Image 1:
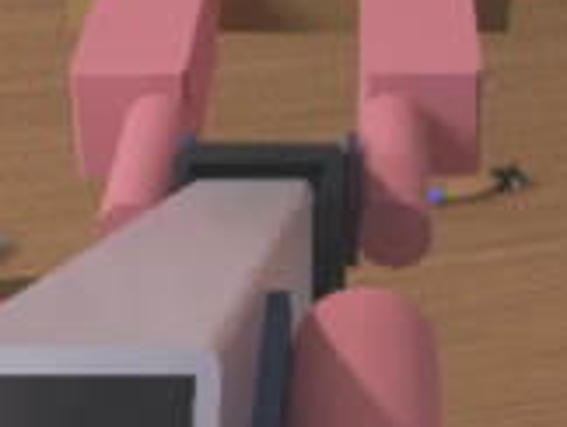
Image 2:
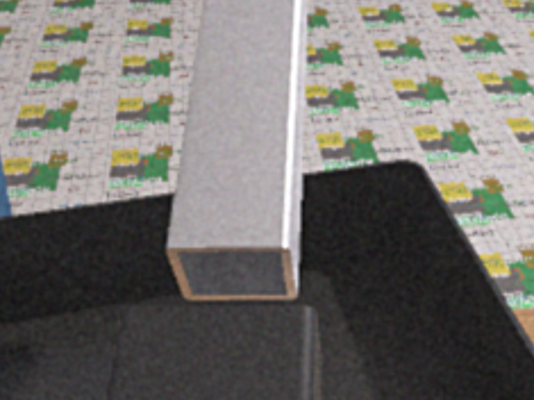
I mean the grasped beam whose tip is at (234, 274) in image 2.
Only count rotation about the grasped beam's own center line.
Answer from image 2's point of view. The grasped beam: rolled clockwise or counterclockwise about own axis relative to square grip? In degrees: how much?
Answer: 0°
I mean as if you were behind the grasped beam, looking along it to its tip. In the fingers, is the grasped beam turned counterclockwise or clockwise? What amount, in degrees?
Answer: 0°
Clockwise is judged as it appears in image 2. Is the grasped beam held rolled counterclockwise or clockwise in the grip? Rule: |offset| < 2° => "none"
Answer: none
